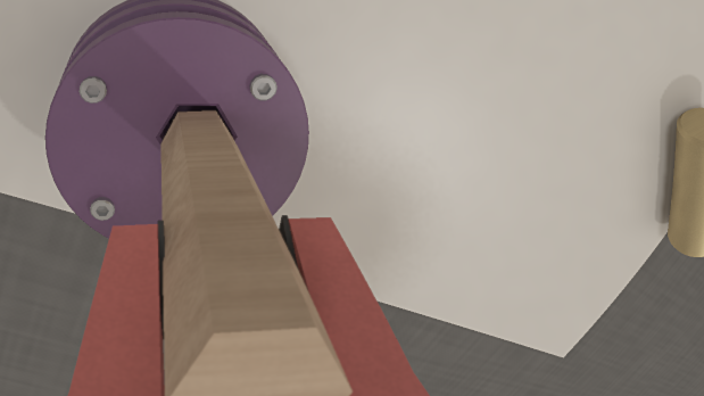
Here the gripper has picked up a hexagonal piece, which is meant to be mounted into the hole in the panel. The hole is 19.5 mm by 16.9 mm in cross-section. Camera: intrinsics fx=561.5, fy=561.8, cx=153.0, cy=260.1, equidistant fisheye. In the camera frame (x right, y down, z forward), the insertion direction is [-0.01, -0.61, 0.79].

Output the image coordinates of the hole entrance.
x=196, y=136
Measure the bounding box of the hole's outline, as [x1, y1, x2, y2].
[161, 107, 231, 165]
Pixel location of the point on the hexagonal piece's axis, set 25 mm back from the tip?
x=205, y=171
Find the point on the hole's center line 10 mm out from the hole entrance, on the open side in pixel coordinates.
x=200, y=154
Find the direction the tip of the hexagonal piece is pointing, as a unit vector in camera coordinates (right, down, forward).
[0.01, -0.45, 0.89]
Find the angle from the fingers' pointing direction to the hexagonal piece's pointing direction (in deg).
29
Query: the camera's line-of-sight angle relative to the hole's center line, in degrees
26
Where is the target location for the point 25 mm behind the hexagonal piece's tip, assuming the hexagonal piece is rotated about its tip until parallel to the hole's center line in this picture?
x=207, y=192
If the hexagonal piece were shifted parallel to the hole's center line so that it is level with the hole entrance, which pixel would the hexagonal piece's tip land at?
x=196, y=137
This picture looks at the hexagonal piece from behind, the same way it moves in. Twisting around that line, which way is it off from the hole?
Counterclockwise.
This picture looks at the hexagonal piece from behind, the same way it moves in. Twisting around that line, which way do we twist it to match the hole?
Clockwise.
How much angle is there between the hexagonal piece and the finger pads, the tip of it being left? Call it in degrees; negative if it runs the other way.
0
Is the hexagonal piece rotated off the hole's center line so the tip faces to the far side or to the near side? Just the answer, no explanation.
far side
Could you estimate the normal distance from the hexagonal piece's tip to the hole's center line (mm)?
0.1
